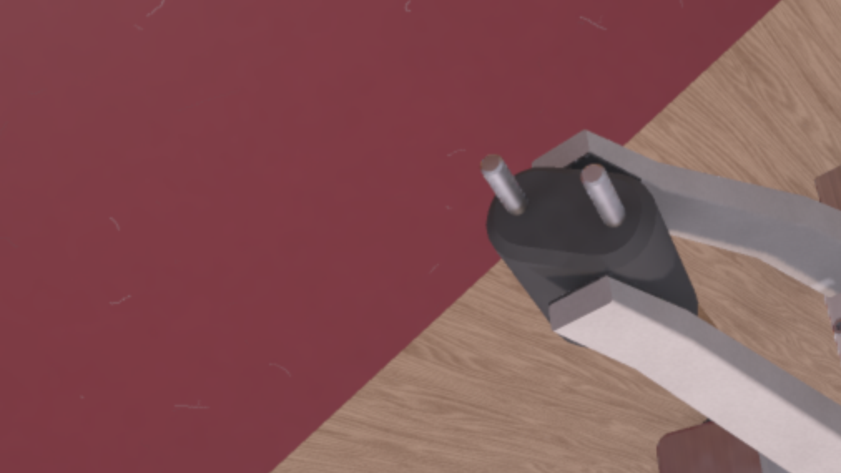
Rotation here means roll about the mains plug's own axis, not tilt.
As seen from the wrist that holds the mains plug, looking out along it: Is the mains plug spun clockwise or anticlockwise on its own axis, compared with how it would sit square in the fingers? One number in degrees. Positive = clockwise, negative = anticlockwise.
-22
